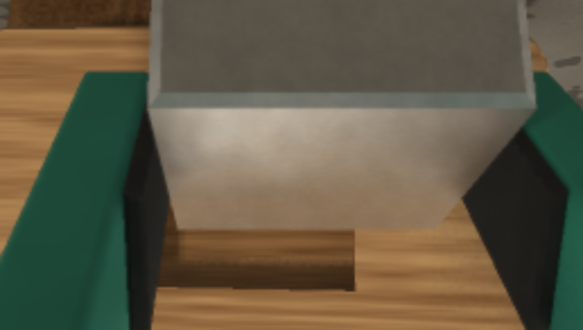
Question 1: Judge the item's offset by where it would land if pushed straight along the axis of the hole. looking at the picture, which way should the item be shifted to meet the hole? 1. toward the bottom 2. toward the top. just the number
1
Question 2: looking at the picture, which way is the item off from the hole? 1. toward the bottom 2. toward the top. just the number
2
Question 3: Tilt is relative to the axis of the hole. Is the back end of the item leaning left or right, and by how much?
Right, 6°
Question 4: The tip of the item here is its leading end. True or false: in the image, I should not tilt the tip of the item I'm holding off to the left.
True
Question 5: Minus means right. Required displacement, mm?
12.2 mm
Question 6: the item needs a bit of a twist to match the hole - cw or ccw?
cw
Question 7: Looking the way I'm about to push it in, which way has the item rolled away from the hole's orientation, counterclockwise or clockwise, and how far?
Counterclockwise, 2°.
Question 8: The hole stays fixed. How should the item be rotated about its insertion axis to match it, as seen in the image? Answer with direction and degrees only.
clockwise 2 degrees
